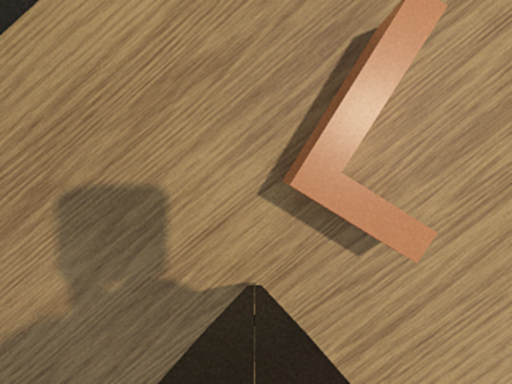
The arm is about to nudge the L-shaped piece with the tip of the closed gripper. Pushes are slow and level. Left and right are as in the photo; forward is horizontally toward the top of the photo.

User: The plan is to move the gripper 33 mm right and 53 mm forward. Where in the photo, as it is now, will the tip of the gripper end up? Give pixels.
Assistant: (324, 183)

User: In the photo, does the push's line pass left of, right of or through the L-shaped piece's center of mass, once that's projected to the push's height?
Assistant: Through it

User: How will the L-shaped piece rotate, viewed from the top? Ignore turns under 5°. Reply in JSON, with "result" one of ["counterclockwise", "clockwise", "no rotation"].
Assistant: {"result": "no rotation"}
